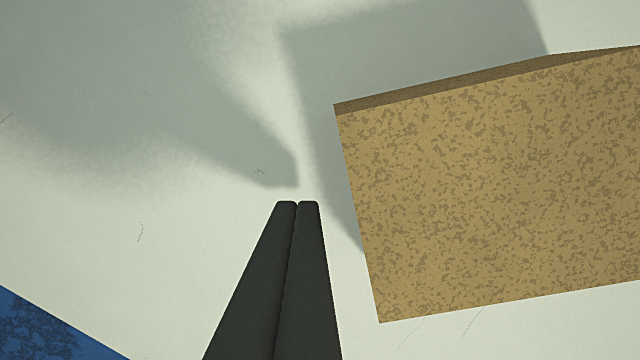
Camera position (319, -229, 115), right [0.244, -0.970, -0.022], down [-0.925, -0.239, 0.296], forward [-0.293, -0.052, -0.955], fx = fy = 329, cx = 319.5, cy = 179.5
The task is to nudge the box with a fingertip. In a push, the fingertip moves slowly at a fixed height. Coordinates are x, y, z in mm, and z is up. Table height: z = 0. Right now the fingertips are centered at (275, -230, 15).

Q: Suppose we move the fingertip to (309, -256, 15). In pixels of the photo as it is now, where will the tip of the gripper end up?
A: (406, 133)

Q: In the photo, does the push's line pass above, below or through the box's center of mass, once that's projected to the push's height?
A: Above it

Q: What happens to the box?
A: It slides, and turns clockwise by about 20° (seen from above).

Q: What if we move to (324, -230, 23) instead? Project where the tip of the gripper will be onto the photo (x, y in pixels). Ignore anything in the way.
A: (335, 59)
